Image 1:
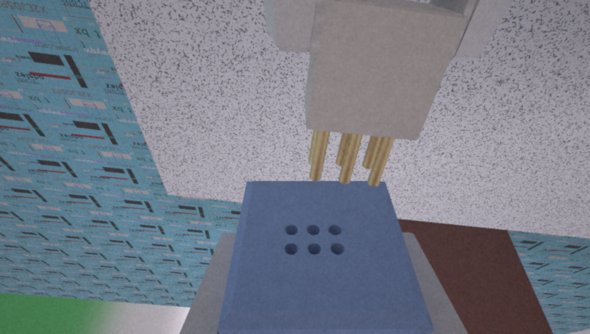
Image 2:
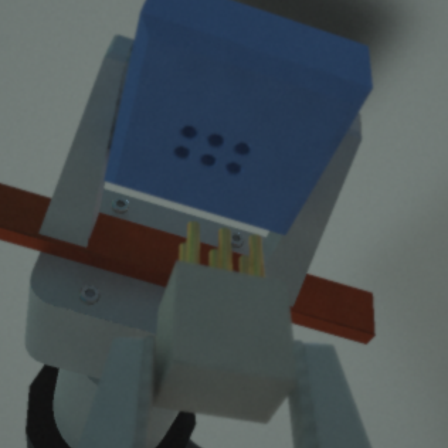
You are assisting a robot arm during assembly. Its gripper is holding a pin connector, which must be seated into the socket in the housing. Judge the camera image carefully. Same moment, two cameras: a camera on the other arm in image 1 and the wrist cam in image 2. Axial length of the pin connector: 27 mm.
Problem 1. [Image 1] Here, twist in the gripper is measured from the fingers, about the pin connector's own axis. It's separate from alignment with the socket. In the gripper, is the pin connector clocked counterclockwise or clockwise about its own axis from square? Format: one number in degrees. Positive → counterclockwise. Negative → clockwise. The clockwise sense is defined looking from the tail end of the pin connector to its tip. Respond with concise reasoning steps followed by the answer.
Across its tip, its midline runs from (310, 168) to (373, 174)
Square in the fingers, that would run from (311, 173) to (371, 169)
So it's rolled about 14° clockwise
So: -14
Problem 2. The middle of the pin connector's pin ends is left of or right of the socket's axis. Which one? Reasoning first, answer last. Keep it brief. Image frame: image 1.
Tip at (342, 171), socket at (313, 238)
Gap along the axis ≈ 20.5 mm
Pushed straight in, it lands at (333, 239)
Its miss has a component of 19.5 px right
Scale that way ≈ 4.45 px/mm
Offset = 19.5 / 4.45 = 4.4 mm
So: right
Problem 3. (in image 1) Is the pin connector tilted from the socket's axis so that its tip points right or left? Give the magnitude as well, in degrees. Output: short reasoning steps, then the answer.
Tip at (342, 171)
20 mm back along its center line: (371, 57)
If it were straight, that would be at (356, 60)
The difference has a component of 15.0 px right
At about 7.4 px/mm, that's 15.0 / 7.4 = 2.0 mm
Its tail end leans asin(2.0 / 20) = 6° that way, so its tip points left
So: 6° left
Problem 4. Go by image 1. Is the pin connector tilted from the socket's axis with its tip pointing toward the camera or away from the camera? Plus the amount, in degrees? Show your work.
Tip at (342, 171)
20 mm back along its center line: (371, 57)
If it were straight, that would be at (356, 60)
The difference has a component of 5.4 px away from the camera
At about 2.65 px/mm, that's 5.4 / 2.65 = 2.0 mm
Its tail end leans asin(2.0 / 20) = 6° that way, so its tip points toward the camera
So: 6° toward
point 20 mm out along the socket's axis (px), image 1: (317, 172)
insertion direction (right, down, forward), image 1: [0.00, 0.76, 0.65]
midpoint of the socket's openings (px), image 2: (211, 151)
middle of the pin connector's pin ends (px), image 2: (219, 242)
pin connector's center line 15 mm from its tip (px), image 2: (221, 318)
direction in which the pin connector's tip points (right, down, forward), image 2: [0.01, -0.67, 0.74]
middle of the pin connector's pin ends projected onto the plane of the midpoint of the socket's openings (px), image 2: (233, 160)
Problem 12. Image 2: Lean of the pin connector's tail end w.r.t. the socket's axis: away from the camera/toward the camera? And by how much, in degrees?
4° toward
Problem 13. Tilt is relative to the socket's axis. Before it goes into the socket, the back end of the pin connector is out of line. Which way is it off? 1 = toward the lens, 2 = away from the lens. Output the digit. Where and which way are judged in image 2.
1
